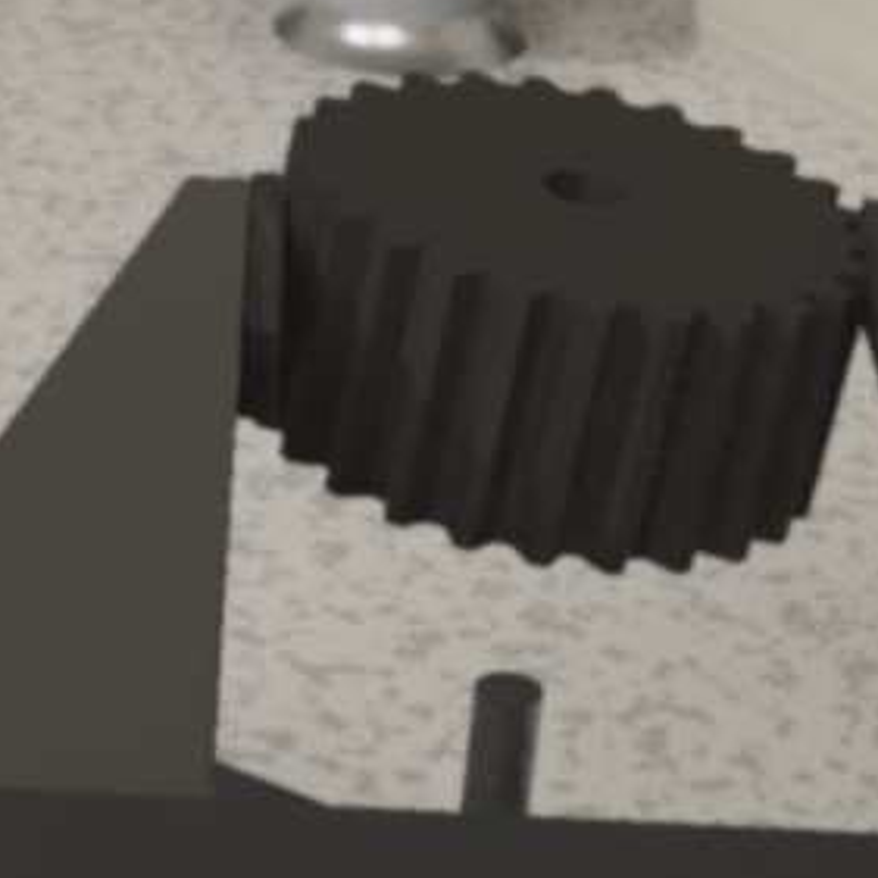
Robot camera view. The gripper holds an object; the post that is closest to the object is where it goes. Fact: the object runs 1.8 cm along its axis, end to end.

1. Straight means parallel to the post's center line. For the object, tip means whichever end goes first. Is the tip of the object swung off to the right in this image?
No.
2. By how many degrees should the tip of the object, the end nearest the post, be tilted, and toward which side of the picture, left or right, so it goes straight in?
6° to the right
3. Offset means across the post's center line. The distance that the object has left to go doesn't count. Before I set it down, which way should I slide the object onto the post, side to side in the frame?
Right
